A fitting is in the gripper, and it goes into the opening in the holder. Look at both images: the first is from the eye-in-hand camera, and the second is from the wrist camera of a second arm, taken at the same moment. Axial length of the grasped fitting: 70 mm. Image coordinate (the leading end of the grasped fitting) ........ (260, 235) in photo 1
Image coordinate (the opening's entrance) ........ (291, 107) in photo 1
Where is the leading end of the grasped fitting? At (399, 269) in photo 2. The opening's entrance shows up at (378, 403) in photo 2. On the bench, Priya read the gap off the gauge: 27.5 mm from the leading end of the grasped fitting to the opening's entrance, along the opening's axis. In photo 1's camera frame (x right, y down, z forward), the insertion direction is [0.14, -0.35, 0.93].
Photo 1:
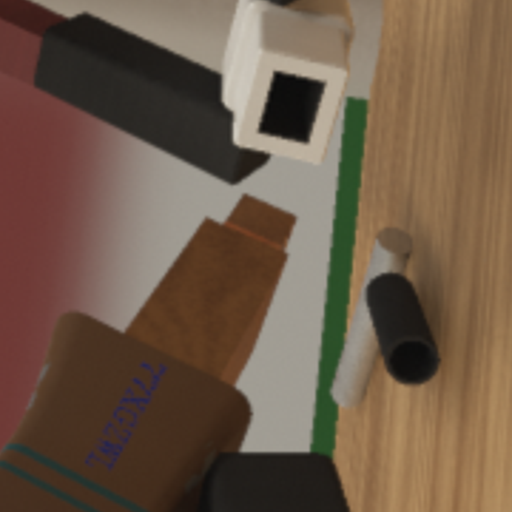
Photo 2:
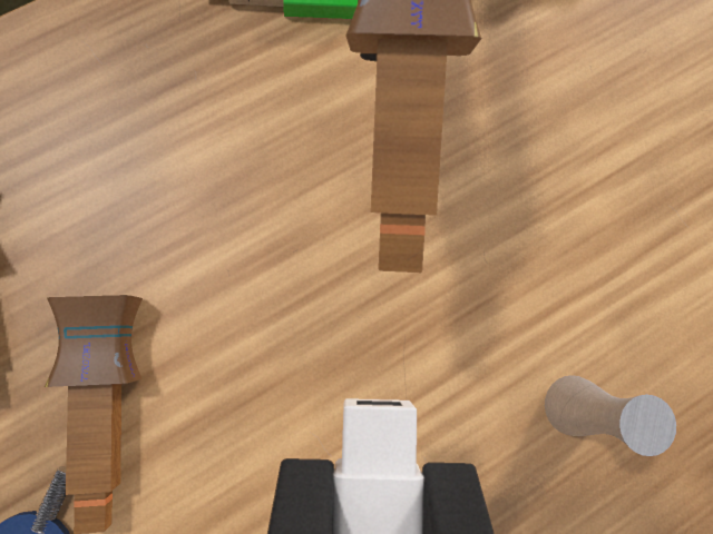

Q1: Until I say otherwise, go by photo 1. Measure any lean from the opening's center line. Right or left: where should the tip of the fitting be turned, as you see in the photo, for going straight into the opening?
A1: left
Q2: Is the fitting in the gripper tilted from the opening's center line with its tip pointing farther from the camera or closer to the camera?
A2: farther
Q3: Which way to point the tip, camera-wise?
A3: Toward the camera.
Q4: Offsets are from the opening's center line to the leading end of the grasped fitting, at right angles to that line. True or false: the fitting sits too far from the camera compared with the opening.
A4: True
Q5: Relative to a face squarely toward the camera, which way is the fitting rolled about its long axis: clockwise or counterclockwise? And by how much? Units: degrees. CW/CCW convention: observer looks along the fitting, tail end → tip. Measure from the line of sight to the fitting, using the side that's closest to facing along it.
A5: 10° counterclockwise
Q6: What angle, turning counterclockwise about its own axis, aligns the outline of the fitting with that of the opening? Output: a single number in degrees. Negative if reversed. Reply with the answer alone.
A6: 3
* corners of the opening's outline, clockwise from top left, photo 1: (274, 69), (326, 81), (308, 144), (256, 132)
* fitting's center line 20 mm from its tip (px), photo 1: (205, 324)
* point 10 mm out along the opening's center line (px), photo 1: (294, 143)
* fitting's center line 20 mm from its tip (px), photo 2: (405, 170)
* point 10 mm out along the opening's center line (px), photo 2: (380, 354)
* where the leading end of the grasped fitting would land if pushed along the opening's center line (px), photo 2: (397, 406)
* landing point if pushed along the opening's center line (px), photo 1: (256, 124)
